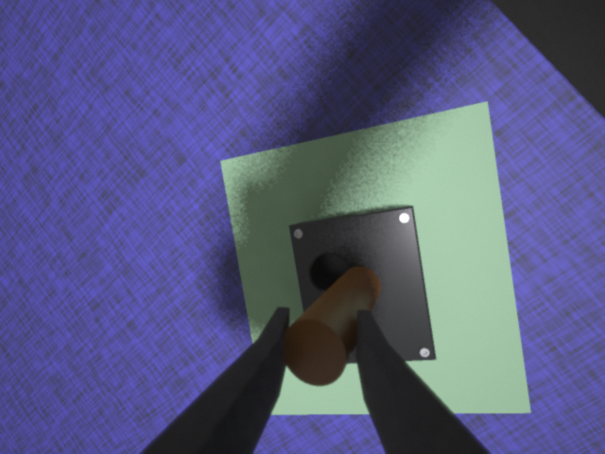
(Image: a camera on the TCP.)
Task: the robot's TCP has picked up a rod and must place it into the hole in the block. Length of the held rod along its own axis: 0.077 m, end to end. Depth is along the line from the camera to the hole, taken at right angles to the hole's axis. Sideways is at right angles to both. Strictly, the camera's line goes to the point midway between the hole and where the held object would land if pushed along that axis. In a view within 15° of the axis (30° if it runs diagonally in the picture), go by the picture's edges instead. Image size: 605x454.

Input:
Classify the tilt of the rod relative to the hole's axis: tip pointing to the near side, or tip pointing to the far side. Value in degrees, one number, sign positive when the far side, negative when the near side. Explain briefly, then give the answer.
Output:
If it were straight, the rod would be seen about 15° from end-on
It's seen about 19° from end-on
Its tail end leans 19 - 15 = 4° to the far side, so its tip points to the near side
Answer: -4
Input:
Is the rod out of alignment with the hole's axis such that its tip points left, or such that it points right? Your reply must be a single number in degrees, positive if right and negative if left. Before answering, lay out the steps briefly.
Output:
Tip at (360,285)
50 mm back along its center line: (335,320)
If it were straight, that would be at (352,320)
The difference has a component of 15.1 px left
At about 2.69 px/mm, that's 15.1 / 2.69 = 5.6 mm
Its tail end leans asin(5.6 / 50) = 6° that way, so its tip points right
Answer: 6
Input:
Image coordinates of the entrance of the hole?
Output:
(329,273)
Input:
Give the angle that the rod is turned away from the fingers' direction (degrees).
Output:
17
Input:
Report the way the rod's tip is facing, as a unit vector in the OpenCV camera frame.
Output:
[0.35, -0.09, 0.93]
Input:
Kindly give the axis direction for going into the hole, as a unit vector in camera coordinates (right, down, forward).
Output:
[0.23, -0.08, 0.97]
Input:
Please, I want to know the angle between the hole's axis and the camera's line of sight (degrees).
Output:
16
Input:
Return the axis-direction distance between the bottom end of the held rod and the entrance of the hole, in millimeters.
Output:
2.7
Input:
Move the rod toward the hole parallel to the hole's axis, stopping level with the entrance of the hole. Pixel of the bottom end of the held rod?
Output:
(361,284)
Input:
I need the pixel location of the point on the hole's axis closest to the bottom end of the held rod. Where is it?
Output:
(328,274)
